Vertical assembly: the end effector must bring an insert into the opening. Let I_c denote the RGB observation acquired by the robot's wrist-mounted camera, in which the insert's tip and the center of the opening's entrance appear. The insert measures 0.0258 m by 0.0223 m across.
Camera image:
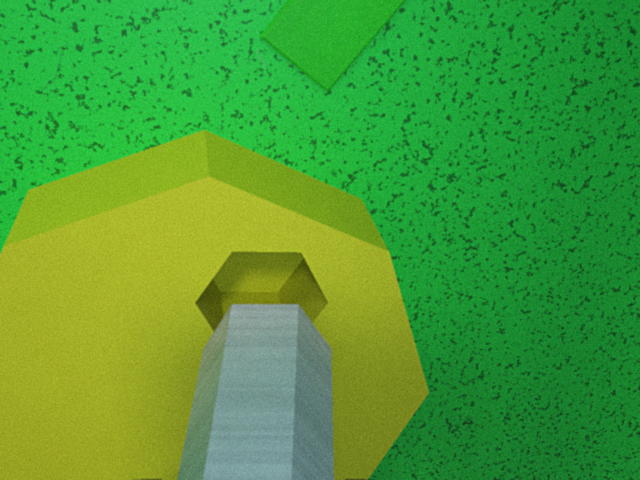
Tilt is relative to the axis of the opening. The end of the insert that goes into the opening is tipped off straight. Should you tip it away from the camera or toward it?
away
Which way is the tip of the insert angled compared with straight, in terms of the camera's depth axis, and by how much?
Toward the camera, 4°
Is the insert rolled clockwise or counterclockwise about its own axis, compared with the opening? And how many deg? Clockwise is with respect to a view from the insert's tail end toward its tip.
7 deg counterclockwise
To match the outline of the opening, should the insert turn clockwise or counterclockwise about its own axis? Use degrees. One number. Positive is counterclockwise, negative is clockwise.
-7
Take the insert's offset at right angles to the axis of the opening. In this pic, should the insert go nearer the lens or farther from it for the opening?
Nearer
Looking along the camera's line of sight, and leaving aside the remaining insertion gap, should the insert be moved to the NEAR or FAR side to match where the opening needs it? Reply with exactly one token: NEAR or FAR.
NEAR
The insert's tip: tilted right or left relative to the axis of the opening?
Right
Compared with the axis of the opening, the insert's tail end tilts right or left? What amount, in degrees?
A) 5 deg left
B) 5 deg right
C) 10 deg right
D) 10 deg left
D
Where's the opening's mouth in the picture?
(262, 302)
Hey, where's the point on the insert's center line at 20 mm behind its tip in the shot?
(260, 422)
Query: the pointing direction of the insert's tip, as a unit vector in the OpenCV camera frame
[0.00, -0.54, 0.84]
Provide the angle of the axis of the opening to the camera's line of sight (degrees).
33
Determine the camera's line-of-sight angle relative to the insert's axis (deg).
41
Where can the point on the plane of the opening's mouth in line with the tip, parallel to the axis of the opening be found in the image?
(265, 339)
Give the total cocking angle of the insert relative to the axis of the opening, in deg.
11
